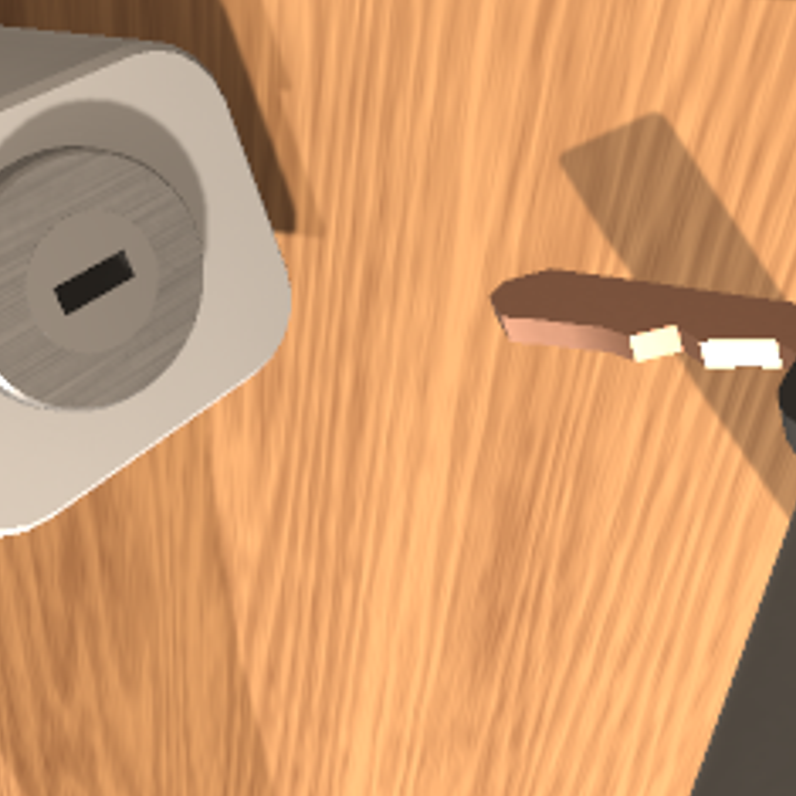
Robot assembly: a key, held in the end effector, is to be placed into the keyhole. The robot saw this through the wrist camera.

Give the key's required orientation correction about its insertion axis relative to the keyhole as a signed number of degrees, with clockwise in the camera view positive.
5.2°
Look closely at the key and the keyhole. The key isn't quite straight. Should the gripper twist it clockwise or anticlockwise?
clockwise
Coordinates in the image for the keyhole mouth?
x=95, y=282
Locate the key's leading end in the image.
x=500, y=300
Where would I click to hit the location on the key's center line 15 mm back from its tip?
x=654, y=323
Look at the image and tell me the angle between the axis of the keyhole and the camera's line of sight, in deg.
40.6
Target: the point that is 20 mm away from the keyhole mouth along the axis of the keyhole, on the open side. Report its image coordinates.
x=265, y=309
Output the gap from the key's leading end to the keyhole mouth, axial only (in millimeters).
44.9
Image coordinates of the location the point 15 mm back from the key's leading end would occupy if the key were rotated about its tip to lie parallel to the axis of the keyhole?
x=654, y=323
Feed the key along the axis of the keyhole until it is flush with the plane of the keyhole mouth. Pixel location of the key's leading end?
x=96, y=240
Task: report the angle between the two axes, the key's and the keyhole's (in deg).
0.0
